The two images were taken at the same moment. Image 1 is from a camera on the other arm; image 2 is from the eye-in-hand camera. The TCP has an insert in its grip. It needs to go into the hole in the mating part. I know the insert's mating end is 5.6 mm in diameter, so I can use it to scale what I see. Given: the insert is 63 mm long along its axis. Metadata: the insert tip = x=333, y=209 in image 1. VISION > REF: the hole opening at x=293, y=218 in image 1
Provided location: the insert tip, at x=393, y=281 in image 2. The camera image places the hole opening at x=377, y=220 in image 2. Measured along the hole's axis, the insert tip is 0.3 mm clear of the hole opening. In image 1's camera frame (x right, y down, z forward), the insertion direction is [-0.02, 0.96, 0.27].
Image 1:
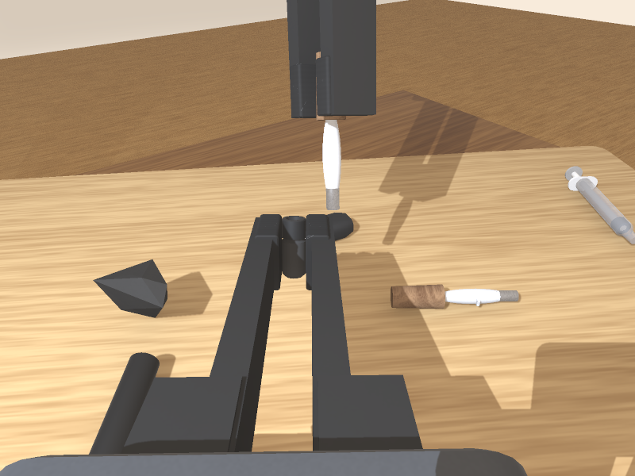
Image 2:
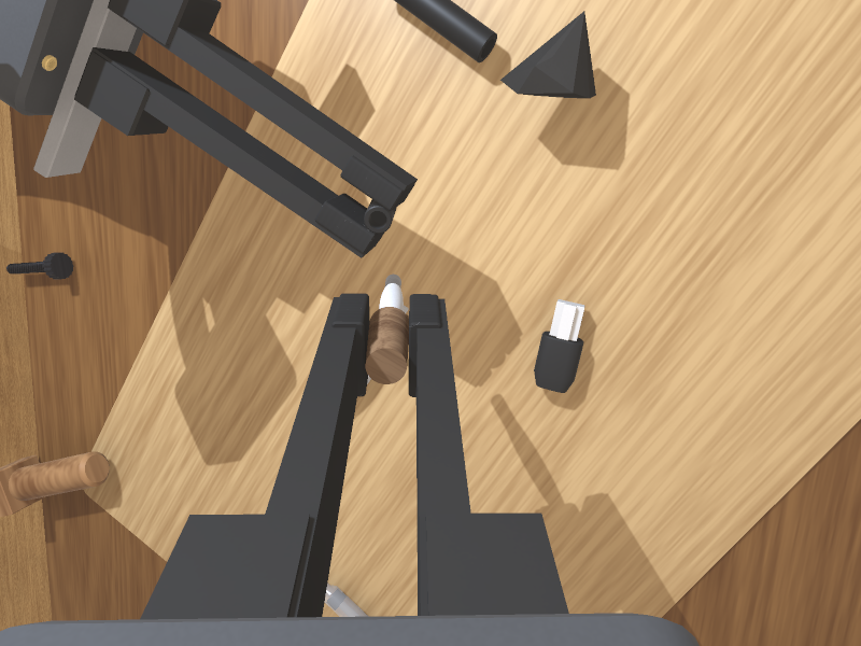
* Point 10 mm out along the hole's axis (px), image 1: x=293, y=193
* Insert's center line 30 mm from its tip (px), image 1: x=331, y=137
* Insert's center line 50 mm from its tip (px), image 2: x=388, y=344
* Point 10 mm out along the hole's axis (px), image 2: x=374, y=228
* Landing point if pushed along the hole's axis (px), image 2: x=393, y=280
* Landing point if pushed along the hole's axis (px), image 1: x=333, y=210
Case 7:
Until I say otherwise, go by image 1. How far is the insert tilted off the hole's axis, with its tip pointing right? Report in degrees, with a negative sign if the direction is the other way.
2
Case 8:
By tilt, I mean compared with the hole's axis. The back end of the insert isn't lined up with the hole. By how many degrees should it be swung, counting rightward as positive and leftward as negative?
+2°
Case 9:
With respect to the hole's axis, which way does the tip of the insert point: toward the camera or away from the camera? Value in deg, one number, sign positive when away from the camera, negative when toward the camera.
-2
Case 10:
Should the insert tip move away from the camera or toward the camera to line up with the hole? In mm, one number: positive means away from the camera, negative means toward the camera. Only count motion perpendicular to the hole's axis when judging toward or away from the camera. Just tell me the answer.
-16
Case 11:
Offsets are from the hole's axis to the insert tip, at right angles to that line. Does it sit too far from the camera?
Yes.
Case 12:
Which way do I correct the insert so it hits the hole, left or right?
left
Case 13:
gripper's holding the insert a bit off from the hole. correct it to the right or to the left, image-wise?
to the left
